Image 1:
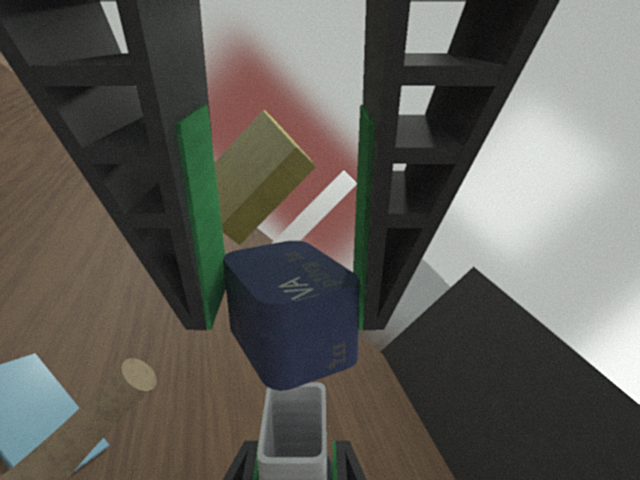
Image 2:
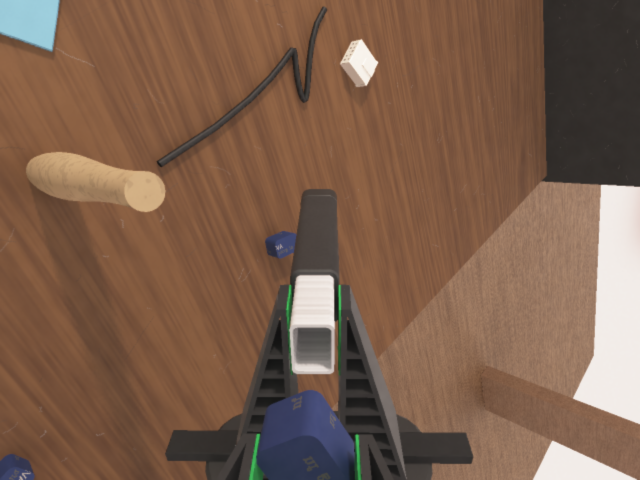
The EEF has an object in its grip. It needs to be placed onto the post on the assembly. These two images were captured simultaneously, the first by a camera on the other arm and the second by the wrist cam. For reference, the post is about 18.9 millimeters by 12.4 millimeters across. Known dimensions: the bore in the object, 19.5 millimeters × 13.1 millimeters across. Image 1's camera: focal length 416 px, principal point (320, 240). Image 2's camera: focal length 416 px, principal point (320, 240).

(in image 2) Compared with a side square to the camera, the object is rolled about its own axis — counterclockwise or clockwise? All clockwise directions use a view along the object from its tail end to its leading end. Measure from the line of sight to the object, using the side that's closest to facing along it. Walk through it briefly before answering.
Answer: Across its leading end, its midline runs from (283, 438) to (338, 417)
Square to the camera, that would run from (279, 425) to (341, 431)
So it's rolled about 32° counterclockwise
Answer: counterclockwise
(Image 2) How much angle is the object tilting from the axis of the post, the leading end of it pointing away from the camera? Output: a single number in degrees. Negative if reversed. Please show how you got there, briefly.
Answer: Leading end at (310, 428)
10 mm back along its center line: (307, 463)
If it were straight, that would be at (308, 467)
The difference has a component of 3.4 px towards the camera
At about 2.78 px/mm, that's 3.4 / 2.78 = 1.2 mm
Its tail end leans asin(1.2 / 10) = 7° that way, so its leading end points away from the camera
Answer: +7
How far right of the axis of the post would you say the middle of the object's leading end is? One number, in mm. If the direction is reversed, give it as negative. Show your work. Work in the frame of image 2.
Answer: Leading end at (310, 428), post at (312, 350)
Gap along the axis ≈ 22.4 mm
Pushed straight on, it lands at (313, 360)
Its miss has a component of 1.4 px right
Scale that way ≈ 3.46 px/mm
Offset = 1.4 / 3.46 = 0.4 mm
Answer: +0.4
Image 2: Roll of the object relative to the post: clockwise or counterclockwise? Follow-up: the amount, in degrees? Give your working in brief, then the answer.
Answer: Across its leading end, its midline runs from (283, 438) to (338, 417)
Matched to the post, that would run from (279, 427) to (341, 429)
So it's rolled about 28° counterclockwise
Answer: 28 deg counterclockwise
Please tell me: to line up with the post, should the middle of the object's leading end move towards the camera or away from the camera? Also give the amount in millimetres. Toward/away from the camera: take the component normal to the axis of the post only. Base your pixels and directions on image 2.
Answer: 4.1 mm towards
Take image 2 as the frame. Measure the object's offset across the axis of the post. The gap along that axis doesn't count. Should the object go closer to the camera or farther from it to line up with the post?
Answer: Closer
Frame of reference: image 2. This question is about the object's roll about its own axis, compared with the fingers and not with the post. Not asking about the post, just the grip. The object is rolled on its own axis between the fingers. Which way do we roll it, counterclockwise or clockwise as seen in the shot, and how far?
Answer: Clockwise, 28°
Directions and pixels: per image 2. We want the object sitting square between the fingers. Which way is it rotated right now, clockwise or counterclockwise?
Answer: Right now it's rotated counterclockwise, by 28°.
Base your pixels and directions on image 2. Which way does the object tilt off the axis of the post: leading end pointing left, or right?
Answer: right
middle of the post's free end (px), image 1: (294, 418)
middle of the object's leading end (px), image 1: (290, 342)
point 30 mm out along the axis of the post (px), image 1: (289, 289)
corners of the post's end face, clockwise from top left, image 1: (267, 382), (325, 382), (326, 463), (255, 463)
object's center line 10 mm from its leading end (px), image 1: (287, 286)
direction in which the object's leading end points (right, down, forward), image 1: [0.02, 0.94, 0.33]
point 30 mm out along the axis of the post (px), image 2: (307, 445)
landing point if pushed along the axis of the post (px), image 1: (294, 436)
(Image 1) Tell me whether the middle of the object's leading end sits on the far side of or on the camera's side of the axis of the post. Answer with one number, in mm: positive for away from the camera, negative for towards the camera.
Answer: -4.1
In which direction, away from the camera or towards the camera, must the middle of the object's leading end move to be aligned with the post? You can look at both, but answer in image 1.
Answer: away
